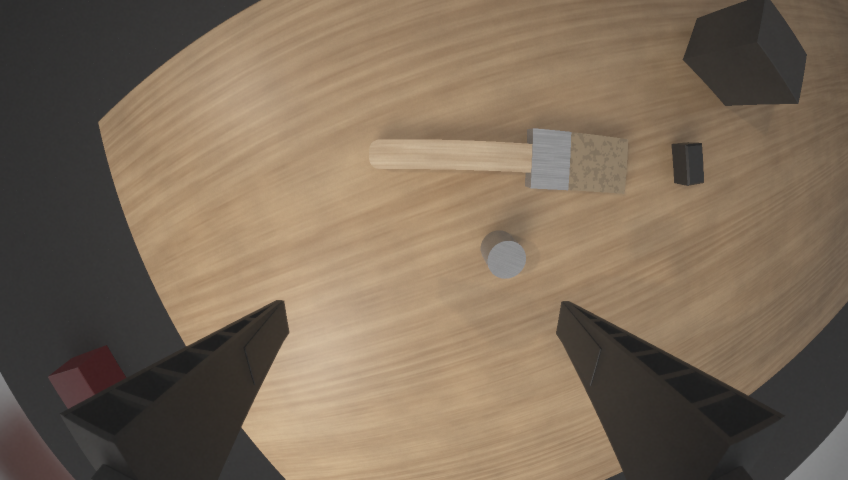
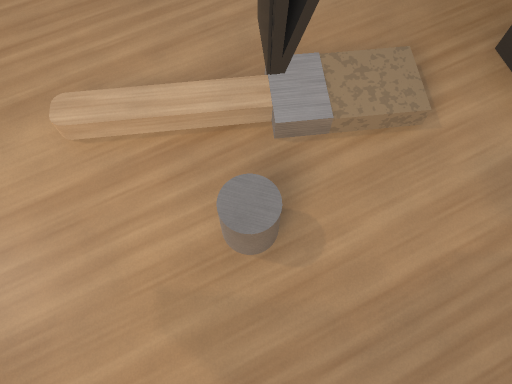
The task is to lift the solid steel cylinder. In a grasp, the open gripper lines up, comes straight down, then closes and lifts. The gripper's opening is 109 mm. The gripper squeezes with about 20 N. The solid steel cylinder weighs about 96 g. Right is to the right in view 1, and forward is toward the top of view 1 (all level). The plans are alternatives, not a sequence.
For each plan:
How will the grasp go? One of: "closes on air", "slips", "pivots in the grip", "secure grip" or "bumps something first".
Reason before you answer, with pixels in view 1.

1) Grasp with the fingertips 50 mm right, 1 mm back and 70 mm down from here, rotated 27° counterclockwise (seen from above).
Open fingertips: [425, 302] and [588, 223]
Their height above the table: 34 mm
Way in: clear.
Between the pads: nothing. They close 8 mm short of it.
Answer: closes on air

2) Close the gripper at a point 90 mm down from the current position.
Open fingertips: [337, 251] and [508, 252]
Their height above the table: 15 mm
Way in: a finger hits the solid steel cylinder at [514, 246].
Answer: bumps something first
